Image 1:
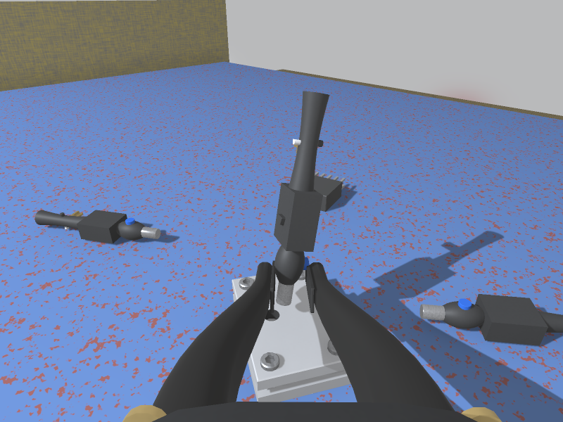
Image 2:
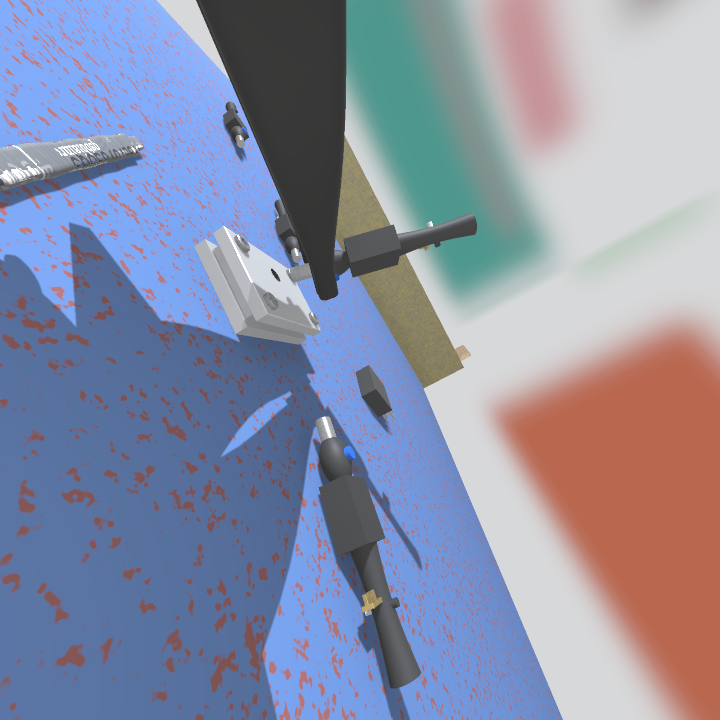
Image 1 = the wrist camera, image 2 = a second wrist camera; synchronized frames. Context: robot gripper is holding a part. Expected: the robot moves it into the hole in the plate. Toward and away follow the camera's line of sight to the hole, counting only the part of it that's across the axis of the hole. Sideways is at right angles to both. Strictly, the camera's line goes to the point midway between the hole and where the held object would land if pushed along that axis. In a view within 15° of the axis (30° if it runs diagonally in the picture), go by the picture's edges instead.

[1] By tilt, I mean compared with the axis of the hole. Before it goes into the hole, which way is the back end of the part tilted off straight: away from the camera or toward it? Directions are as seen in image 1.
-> The back end is tilted 15° away from the camera.
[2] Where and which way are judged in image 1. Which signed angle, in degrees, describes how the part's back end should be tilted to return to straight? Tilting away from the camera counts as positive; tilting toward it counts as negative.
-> -15°
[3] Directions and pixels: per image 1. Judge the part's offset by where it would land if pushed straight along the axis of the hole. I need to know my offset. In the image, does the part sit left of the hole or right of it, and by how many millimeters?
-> Right of it, 5 mm
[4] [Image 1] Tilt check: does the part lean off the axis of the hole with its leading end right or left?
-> Left
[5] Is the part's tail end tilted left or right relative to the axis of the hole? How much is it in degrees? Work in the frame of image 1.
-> Right, 8°
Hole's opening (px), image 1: x=271, y=315
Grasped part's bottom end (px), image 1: x=283, y=302
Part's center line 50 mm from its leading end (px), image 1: x=304, y=170
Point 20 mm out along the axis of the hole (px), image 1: x=270, y=273
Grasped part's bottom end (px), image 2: x=292, y=275
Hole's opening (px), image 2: x=275, y=275
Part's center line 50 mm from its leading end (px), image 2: x=411, y=241
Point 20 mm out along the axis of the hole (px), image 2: x=316, y=248
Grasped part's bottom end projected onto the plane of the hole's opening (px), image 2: x=279, y=283
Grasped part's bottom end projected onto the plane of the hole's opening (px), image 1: x=283, y=314
